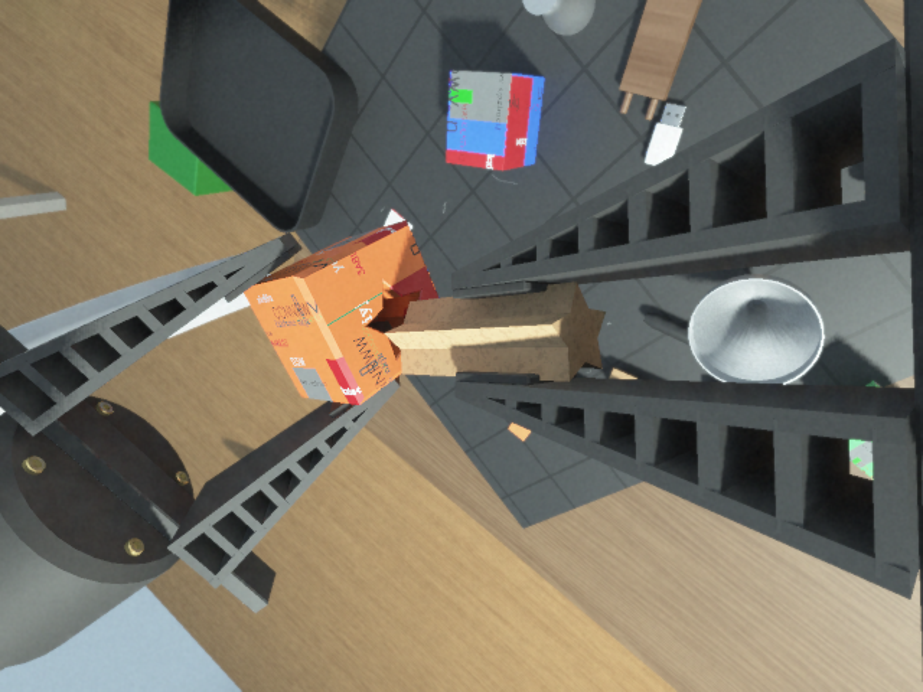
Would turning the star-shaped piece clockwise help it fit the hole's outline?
No.
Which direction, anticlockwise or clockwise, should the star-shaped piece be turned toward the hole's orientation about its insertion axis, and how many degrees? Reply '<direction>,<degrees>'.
anticlockwise,20
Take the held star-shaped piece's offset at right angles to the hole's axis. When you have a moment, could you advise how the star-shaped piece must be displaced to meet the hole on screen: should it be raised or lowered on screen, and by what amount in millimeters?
Raised, 6.1 mm
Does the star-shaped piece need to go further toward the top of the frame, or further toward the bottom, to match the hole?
Further toward the top
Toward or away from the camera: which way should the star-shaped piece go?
Toward the camera
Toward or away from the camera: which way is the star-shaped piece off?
Away from the camera
